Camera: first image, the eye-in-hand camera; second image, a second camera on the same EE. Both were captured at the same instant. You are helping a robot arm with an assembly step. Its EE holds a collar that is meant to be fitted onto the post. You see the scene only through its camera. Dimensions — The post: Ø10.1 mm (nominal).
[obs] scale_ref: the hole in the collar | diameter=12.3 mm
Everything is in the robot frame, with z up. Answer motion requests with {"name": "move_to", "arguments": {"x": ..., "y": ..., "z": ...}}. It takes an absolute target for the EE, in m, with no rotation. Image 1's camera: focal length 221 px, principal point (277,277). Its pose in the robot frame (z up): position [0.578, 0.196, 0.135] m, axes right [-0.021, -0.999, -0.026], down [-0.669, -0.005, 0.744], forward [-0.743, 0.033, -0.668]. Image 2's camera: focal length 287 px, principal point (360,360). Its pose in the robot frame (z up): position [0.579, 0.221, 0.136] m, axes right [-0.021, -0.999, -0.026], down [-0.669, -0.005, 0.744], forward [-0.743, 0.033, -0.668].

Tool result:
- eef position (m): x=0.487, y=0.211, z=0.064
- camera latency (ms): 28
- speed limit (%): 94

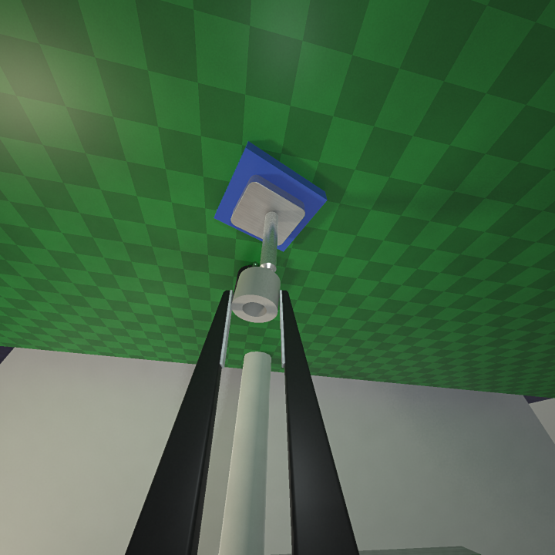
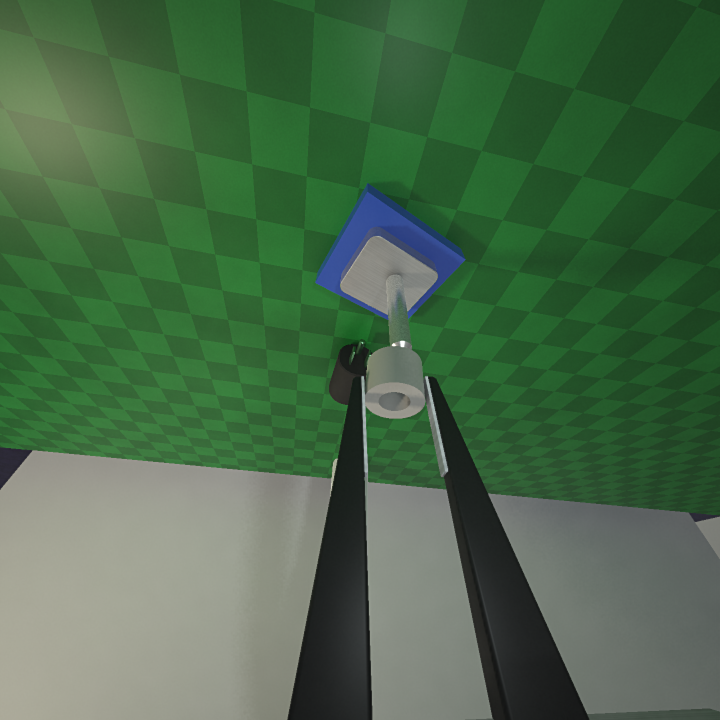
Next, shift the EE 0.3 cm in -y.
{"name": "move_to", "arguments": {"x": 0.487, "y": 0.208, "z": 0.064}}
